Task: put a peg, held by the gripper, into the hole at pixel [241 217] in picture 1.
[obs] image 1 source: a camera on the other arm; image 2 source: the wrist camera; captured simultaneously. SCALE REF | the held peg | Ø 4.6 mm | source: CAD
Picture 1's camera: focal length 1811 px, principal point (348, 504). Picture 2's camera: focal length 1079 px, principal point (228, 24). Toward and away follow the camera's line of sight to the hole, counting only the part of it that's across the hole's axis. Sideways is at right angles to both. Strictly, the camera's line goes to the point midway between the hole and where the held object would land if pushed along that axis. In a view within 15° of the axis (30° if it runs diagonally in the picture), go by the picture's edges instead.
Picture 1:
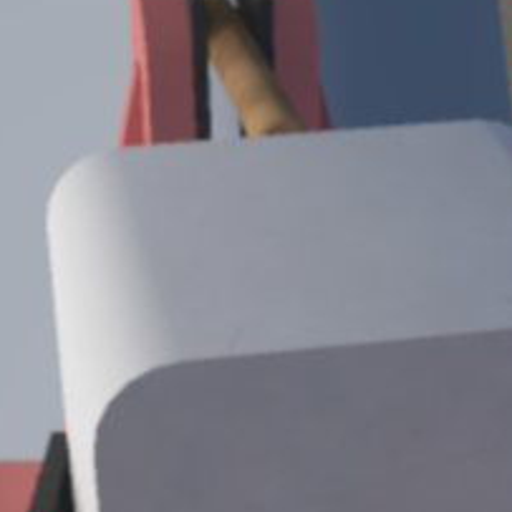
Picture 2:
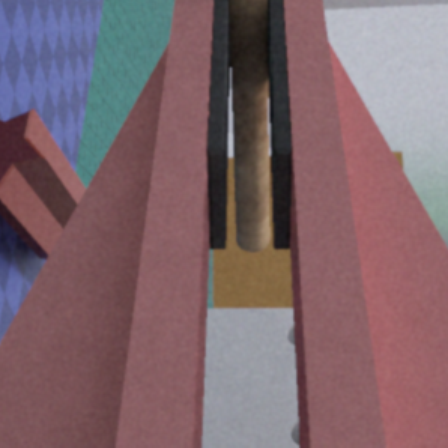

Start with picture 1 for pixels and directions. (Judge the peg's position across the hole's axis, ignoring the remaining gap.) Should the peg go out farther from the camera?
No
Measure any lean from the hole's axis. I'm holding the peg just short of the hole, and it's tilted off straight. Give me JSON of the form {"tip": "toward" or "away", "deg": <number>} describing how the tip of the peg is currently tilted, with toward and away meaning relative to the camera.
{"tip": "toward", "deg": 2}
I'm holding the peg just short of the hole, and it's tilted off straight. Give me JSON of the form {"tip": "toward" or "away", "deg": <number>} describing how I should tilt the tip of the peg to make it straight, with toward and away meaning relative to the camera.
{"tip": "away", "deg": 2}
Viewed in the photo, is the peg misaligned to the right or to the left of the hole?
Right
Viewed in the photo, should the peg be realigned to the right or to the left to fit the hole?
Left
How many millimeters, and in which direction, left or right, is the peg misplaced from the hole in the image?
5.2 mm, right
